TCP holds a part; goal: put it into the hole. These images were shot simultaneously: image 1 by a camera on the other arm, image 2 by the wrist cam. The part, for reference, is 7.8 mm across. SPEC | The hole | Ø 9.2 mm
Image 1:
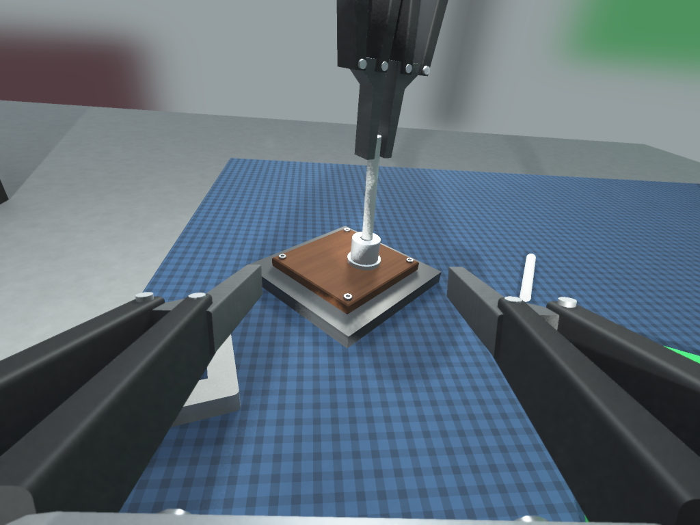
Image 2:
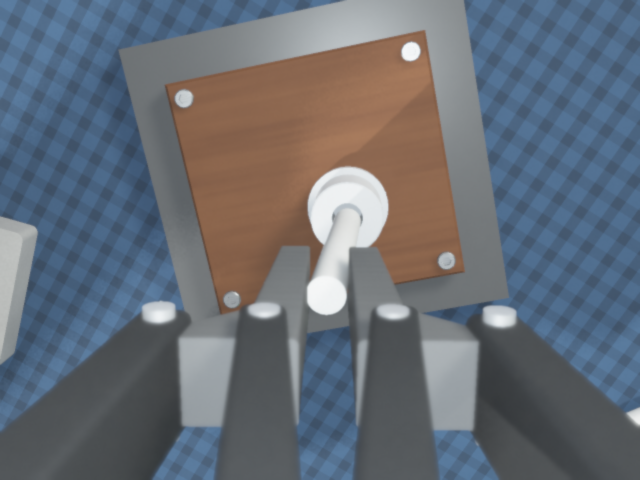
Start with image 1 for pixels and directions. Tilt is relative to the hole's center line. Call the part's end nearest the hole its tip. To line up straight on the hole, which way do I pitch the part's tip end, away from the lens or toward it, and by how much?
Toward the lens, 2°
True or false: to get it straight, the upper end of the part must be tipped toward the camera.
False
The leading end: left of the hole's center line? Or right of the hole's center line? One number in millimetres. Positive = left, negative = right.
-0.5
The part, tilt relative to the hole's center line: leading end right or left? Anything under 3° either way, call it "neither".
neither
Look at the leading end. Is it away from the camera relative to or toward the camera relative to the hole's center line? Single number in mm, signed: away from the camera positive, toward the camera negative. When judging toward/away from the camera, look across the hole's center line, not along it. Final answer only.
-0.5
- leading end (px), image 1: (367, 236)
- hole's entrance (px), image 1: (366, 237)
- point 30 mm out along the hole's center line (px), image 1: (371, 199)
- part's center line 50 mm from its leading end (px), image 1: (372, 170)
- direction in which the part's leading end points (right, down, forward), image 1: [-0.04, 0.84, 0.54]
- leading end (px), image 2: (347, 221)
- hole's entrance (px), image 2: (347, 218)
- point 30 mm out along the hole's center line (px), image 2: (345, 241)
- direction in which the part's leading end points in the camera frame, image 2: [0.09, -0.23, 0.97]
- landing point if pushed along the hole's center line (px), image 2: (347, 220)
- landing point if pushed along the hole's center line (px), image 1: (367, 238)
